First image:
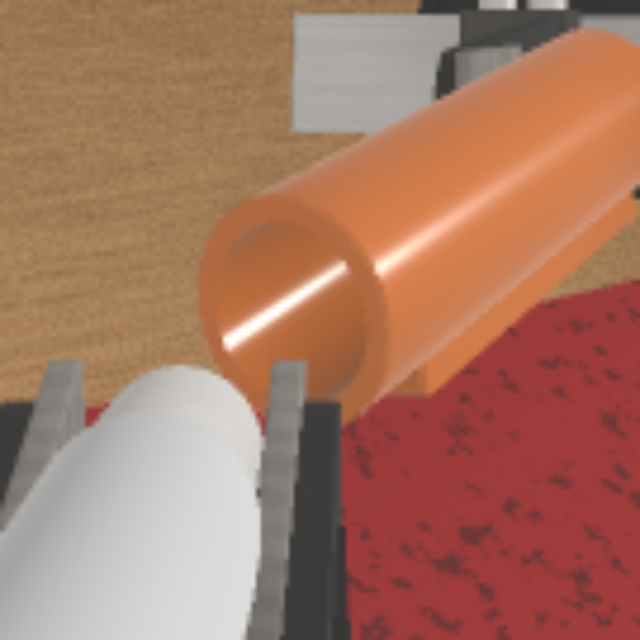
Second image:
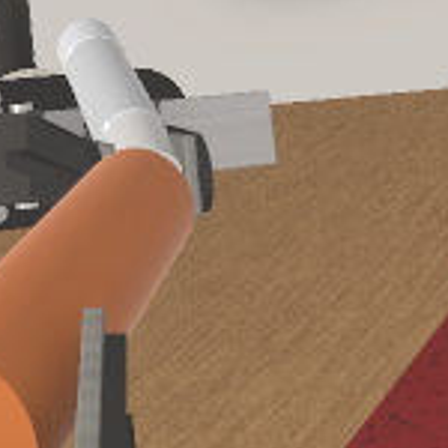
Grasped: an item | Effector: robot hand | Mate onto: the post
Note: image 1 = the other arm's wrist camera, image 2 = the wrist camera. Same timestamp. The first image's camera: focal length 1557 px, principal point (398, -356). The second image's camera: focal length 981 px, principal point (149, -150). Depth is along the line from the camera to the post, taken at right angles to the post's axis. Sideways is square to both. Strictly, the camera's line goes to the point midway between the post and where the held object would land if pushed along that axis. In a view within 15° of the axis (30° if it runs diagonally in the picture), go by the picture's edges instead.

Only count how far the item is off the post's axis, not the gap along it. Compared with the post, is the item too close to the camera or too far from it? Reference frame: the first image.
Too close
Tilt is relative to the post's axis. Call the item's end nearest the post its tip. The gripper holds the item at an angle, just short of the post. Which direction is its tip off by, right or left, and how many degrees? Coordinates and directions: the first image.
Left, 24 degrees
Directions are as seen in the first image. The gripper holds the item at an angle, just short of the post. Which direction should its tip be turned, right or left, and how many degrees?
Right, 24 degrees
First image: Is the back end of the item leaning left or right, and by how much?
Right, 24°
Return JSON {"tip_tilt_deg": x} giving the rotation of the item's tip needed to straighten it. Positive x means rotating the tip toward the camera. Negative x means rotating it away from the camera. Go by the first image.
{"tip_tilt_deg": 20}
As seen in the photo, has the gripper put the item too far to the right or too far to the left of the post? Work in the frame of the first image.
It has put it too far to the right.
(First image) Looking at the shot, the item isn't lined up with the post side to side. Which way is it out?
Right
